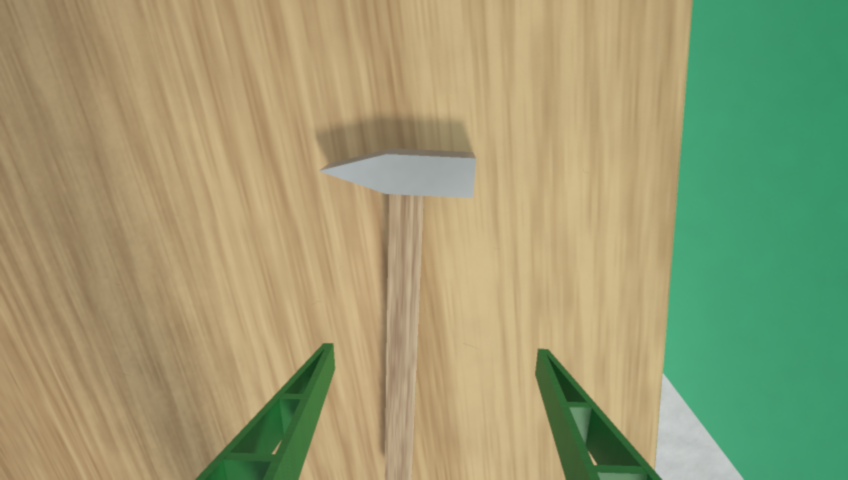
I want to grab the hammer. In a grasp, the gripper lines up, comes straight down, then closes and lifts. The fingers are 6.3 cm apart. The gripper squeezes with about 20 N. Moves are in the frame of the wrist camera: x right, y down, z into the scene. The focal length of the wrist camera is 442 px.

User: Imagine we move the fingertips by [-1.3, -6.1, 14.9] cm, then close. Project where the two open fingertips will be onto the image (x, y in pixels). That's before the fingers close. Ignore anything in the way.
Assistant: [361, 202] and [458, 203]

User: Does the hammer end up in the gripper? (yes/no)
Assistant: yes

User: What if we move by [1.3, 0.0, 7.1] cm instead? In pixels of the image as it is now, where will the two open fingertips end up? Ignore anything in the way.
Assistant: [391, 316] and [524, 319]

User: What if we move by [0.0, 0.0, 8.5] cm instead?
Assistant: [368, 312] and [493, 315]
